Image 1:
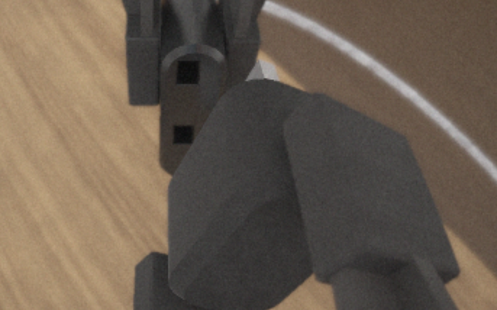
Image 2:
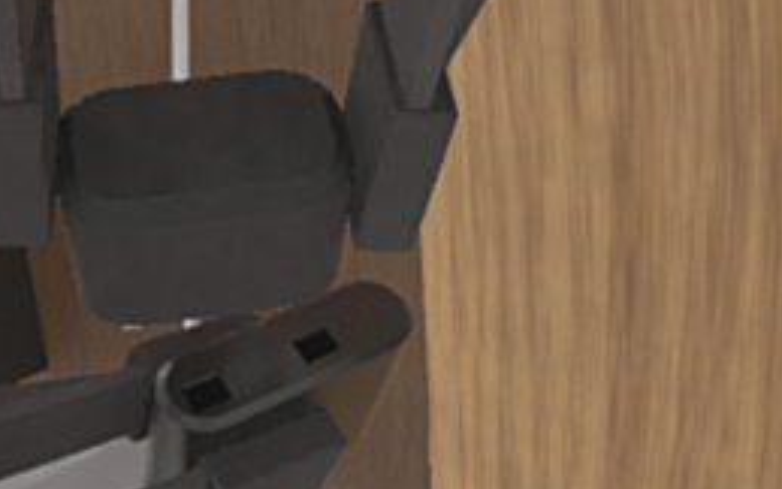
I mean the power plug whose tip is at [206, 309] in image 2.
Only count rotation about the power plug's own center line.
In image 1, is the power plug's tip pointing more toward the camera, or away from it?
Away
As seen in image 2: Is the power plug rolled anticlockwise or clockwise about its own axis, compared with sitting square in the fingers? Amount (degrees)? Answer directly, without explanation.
7° anticlockwise
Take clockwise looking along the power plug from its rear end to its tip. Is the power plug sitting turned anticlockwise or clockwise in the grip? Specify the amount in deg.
7° anticlockwise
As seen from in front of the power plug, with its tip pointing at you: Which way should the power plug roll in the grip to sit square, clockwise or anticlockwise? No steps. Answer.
Anticlockwise
